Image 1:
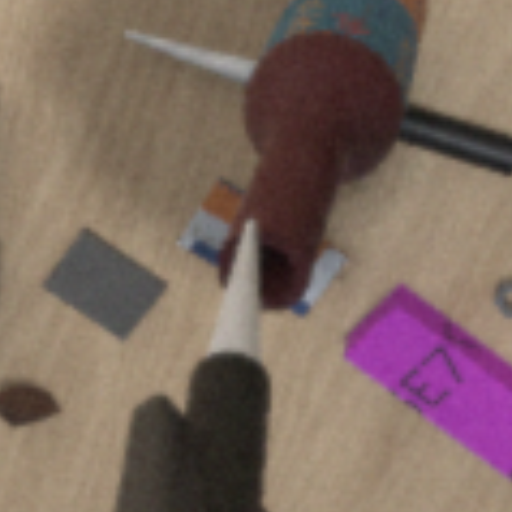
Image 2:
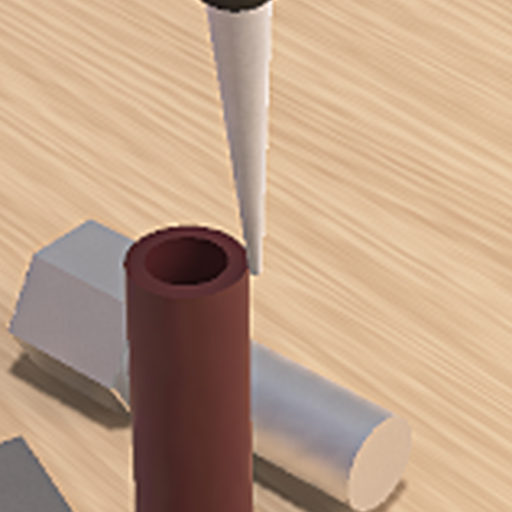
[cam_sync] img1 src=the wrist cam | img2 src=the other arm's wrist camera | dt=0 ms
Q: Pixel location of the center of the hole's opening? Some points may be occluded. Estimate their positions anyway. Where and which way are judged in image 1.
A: [262, 272]
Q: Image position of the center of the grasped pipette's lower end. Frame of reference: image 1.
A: [251, 224]
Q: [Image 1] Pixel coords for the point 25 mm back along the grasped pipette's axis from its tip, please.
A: [240, 310]
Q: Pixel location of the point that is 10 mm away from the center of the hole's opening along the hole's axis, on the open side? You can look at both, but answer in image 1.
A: [250, 307]
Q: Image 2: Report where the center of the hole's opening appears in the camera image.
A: [186, 261]
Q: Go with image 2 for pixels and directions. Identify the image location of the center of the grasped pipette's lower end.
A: [255, 271]
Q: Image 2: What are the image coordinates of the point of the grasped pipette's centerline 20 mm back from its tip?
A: [247, 141]
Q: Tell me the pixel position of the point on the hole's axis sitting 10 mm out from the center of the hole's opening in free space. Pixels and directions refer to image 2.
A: [184, 189]
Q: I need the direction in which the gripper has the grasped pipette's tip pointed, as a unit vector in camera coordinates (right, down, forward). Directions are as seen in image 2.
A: [0.06, 0.82, 0.57]
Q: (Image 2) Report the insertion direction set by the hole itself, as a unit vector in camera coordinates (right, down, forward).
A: [0.03, 0.89, 0.45]
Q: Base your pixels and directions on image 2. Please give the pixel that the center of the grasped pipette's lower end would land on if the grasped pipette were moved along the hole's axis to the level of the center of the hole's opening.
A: [255, 273]
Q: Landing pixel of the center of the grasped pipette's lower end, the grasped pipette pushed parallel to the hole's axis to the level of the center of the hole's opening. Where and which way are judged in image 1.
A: [251, 223]
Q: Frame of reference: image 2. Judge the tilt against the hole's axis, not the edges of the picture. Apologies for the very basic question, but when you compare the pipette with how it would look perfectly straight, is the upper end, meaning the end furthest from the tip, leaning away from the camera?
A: No
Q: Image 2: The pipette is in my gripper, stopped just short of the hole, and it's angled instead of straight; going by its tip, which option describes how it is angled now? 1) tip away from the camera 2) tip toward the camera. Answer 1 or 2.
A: 1
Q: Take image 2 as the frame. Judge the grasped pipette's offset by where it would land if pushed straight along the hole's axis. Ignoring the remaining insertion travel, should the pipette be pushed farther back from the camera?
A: Yes.
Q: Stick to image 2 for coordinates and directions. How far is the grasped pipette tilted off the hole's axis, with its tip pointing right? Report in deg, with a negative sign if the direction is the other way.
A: 2.0
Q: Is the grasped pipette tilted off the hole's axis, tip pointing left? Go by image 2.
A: No
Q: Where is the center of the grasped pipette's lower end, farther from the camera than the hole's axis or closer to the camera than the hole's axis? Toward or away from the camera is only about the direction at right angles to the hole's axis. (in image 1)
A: Closer
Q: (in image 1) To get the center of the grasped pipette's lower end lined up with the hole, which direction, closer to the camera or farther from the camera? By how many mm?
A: 7.5 mm farther
